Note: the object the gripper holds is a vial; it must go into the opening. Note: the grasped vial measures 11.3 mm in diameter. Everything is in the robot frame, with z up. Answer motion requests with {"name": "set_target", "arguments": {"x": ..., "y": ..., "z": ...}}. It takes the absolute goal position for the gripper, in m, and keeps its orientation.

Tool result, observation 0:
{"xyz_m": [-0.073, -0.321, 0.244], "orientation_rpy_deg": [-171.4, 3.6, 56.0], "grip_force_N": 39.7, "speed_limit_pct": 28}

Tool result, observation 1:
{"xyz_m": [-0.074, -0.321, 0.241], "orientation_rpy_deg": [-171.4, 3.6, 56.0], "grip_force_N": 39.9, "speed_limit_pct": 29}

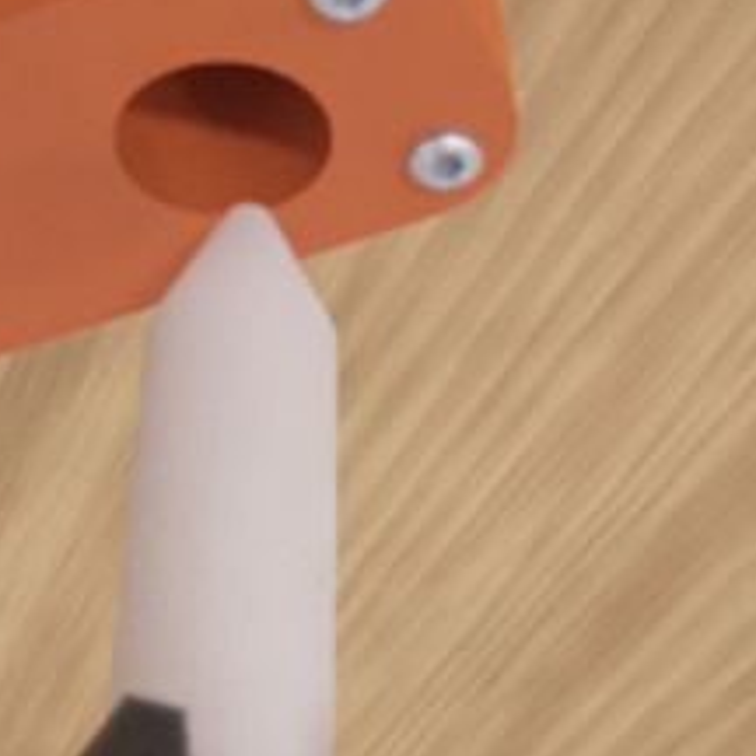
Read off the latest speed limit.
29%

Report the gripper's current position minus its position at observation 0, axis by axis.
[-0.001, 0.000, -0.003]

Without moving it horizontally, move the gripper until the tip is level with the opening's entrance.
{"name": "set_target", "arguments": {"x": -0.074, "y": -0.321, "z": 0.236}}
